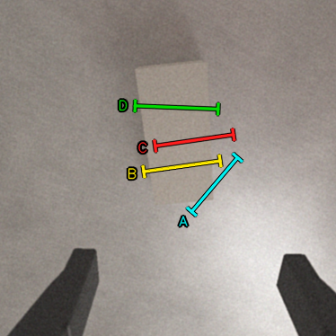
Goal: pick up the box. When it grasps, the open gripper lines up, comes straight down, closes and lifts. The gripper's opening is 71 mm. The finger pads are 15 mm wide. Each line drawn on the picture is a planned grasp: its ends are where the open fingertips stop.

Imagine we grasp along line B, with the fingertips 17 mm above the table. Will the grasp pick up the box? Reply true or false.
true
